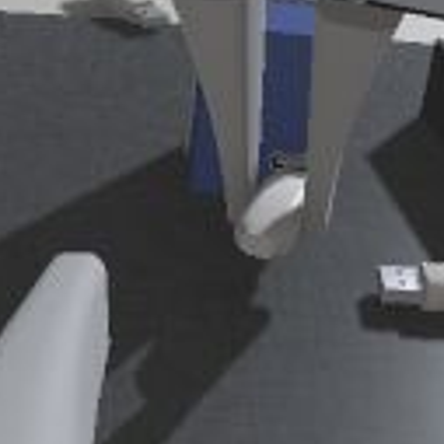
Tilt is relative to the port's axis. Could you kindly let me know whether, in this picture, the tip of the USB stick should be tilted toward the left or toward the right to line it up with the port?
The tip should be tilted toward the left.
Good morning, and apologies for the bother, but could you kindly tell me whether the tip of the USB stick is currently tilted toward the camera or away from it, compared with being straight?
Away
